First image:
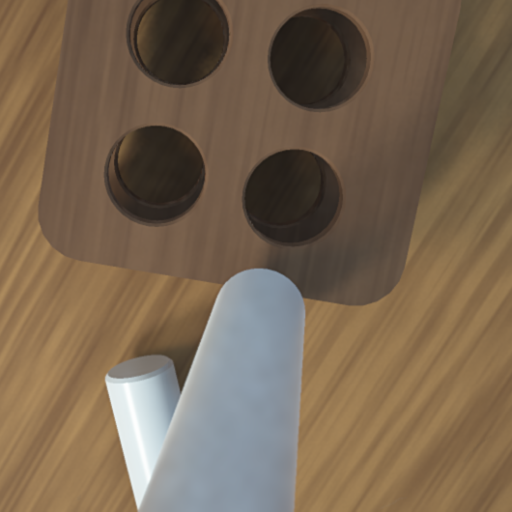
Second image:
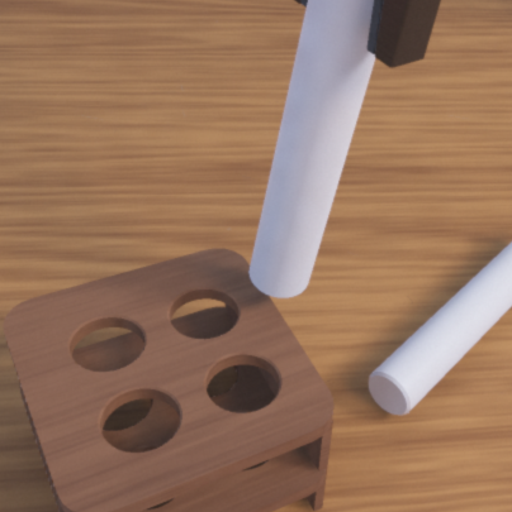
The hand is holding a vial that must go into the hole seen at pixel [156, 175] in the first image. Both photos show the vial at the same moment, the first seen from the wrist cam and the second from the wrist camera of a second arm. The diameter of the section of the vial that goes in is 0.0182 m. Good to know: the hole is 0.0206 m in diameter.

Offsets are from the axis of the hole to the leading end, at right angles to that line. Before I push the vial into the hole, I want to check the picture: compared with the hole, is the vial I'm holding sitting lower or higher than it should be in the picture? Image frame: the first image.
lower
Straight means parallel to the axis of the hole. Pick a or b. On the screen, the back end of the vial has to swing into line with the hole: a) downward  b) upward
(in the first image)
b
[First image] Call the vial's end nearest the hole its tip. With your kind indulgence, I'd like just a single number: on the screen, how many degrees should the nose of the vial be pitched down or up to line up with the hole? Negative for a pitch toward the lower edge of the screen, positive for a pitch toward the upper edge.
-4°
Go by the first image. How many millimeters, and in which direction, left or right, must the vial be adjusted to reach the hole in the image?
21 mm, left
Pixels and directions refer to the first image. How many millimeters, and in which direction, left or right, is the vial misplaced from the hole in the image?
21 mm, right
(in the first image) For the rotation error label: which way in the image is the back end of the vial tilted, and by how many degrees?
Left, 8°
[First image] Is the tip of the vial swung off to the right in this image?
Yes.
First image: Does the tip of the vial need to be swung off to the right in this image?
No.
